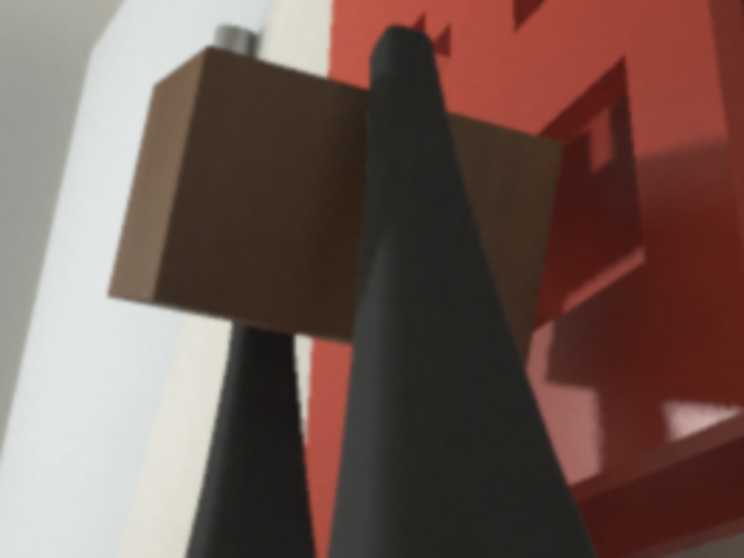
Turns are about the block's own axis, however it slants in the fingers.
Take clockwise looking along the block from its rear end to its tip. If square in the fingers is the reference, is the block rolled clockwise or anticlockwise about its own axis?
Clockwise

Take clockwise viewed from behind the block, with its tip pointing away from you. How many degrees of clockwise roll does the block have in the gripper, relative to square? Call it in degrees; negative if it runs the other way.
30

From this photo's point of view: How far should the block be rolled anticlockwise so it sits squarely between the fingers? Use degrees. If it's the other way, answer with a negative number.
30

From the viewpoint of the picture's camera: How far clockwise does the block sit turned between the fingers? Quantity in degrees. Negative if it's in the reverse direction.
30
